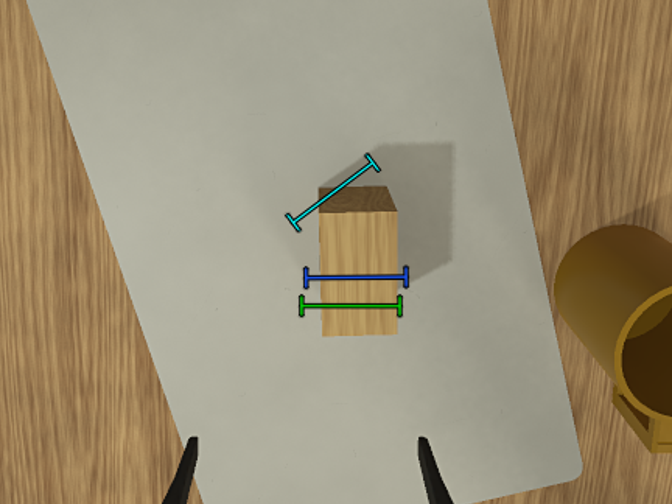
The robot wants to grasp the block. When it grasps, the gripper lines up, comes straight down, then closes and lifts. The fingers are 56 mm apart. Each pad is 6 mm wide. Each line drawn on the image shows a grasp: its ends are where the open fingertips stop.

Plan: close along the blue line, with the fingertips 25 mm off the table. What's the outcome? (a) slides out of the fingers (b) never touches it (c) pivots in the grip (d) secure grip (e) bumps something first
d
